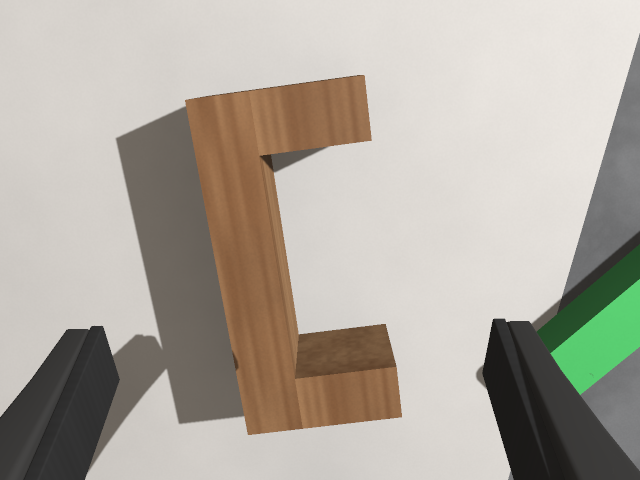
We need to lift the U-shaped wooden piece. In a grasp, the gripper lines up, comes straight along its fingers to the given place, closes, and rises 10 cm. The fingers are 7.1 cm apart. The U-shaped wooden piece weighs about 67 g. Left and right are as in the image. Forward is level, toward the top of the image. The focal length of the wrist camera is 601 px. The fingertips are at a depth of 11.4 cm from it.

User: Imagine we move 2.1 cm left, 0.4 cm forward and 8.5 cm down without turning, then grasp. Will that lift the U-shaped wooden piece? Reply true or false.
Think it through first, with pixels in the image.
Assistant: Open fingertips: (134, 224) and (352, 220)
Their height above the table: 2.0 cm
Way in: clear.
The fingers overlap it by 1.8 cm from their tips.
Width at the pads: 2.0 cm
Once gripped, the pads press on it head-on.
Weight: about 67 g
Center of mass: (282, 256)
The pads can hold that.
Answer: true

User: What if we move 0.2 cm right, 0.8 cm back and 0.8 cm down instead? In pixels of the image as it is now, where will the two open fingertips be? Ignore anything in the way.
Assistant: (137, 367) and (481, 361)

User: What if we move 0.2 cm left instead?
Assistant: (99, 352) and (473, 345)

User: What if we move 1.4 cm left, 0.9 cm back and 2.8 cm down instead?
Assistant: (98, 333) and (394, 327)

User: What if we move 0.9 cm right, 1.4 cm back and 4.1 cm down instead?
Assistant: (204, 333) and (475, 328)
